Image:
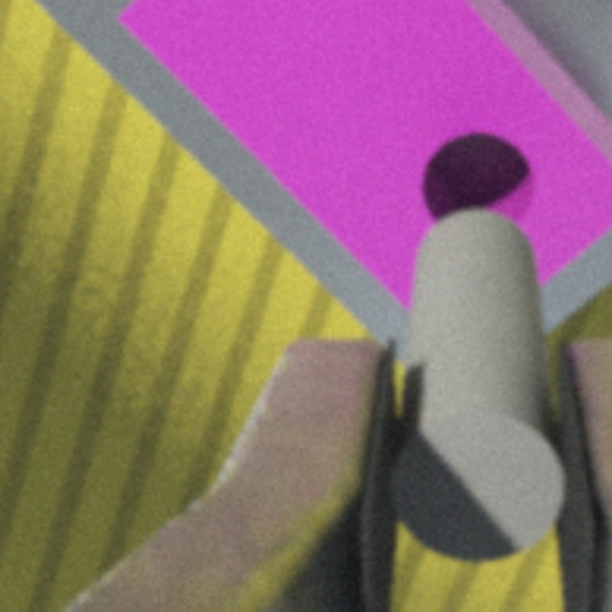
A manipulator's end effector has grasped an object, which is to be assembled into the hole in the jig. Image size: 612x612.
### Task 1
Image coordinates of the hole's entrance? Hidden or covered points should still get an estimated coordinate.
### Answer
[478, 187]
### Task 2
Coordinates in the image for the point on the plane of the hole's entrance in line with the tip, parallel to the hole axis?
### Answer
[476, 190]
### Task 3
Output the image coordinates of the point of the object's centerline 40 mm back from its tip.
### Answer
[476, 431]
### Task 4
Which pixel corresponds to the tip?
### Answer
[476, 267]
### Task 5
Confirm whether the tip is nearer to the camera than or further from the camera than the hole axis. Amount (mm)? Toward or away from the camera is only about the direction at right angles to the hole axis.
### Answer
0 mm
